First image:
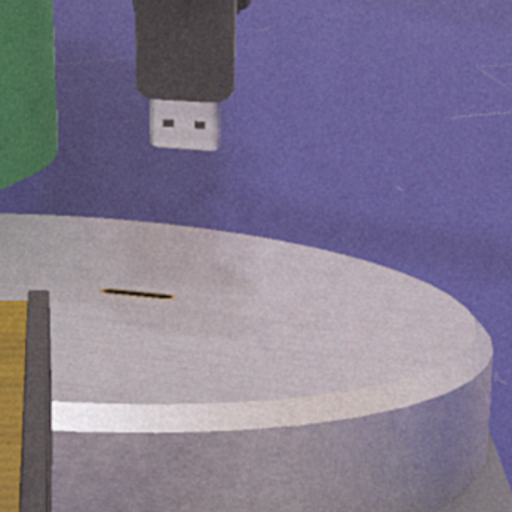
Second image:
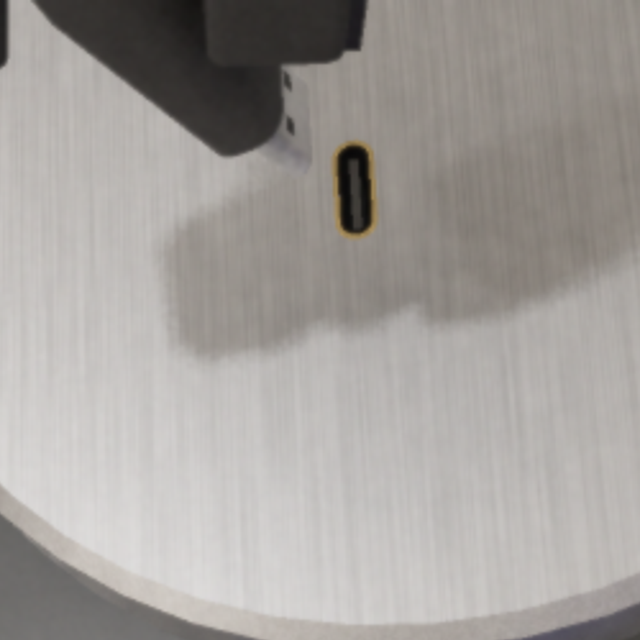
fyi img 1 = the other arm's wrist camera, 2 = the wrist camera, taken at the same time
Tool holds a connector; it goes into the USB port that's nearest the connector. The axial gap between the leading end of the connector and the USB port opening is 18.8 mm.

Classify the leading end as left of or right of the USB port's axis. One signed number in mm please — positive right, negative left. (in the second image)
-3.2

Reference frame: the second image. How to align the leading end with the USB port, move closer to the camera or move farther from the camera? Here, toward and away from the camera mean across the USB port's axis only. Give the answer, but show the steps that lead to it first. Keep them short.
The second image: leading end at [297, 129], USB port at [354, 189]
The first image: leading end at [185, 144], USB port at [137, 294]
Let g be the gap along the axis, d the offset away from the second image's camera, and s the offset to the right in the second image
s ≈ -3.2 mm
In the second image it looks 5.3 mm out along the axis: 0.5 g + 0.86 d + 0.02 s = 5.3
In the first image it looks 17.6 mm out along the axis: 0.98 g + 0.22 s = 17.6
Solving: g = 18.7 mm, d = -4.6 mm
=> Farther

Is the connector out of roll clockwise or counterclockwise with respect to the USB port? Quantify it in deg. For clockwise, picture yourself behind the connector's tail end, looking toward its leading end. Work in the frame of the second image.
Counterclockwise, 1 degree

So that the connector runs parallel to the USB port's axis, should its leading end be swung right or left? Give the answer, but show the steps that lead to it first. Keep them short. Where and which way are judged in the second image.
Leading end at [297, 129]
10 mm back along its center line: [223, 65]
If it were straight, that would be at [275, 50]
The difference has a component of 54.3 px left
At about 14.69 px/mm, that's 54.3 / 14.69 = 3.7 mm
Its tail end leans asin(3.7 / 10) = 22° that way, so its leading end points right
=> Left
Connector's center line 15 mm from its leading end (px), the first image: [185, 26]
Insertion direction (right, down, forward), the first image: [-0.05, 1.00, 0.02]
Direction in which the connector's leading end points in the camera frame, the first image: [0.05, 0.92, 0.38]
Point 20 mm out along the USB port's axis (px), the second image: [324, 53]
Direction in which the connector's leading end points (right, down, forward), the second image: [0.58, 0.19, 0.79]
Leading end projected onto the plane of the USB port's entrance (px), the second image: [329, 247]
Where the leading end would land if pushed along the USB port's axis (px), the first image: [177, 302]
